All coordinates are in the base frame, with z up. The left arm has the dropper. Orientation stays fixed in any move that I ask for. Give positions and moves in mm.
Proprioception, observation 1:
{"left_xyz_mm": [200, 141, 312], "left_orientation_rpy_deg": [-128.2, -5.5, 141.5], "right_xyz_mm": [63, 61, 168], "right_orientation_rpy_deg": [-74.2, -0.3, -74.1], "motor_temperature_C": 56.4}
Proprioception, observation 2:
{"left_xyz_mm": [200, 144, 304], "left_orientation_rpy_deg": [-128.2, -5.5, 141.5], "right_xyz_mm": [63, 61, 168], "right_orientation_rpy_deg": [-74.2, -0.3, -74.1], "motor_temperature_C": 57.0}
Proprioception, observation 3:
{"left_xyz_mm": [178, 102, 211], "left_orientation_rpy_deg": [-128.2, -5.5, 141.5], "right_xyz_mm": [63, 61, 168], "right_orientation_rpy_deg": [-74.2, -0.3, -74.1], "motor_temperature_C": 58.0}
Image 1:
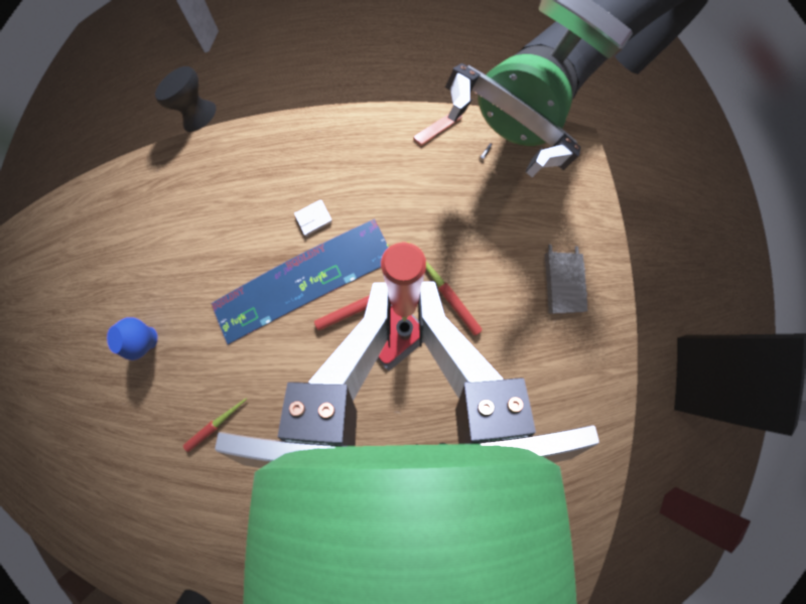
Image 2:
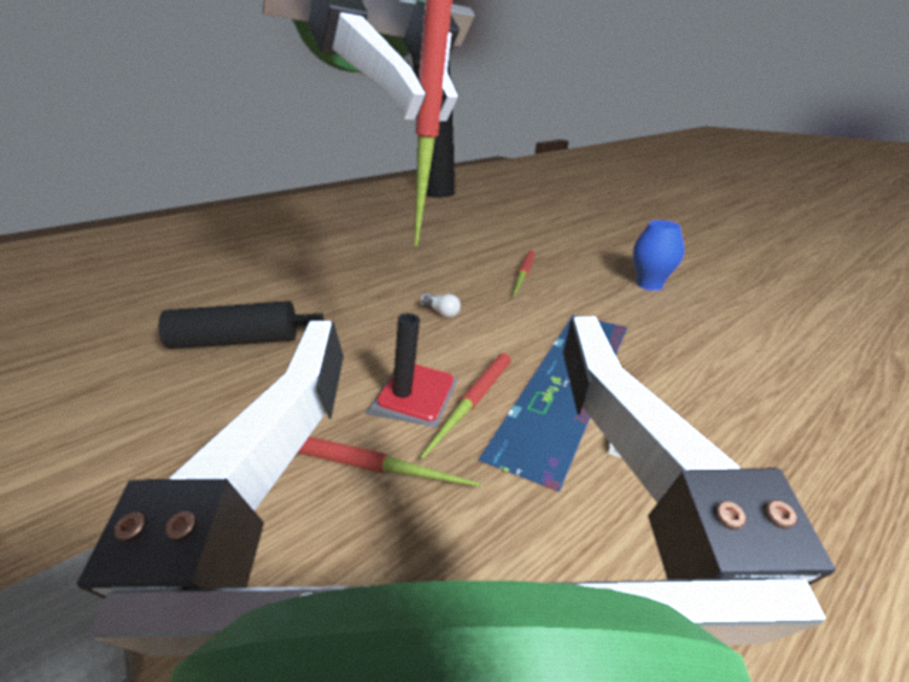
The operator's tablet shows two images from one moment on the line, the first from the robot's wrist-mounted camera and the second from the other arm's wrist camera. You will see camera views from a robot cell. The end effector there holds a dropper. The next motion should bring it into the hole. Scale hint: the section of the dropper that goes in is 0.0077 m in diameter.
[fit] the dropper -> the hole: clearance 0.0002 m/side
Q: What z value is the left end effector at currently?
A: 211 mm

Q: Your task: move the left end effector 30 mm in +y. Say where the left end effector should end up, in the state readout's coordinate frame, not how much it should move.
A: [178, 132, 211]

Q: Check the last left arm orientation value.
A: [-128.2, -5.5, 141.5]
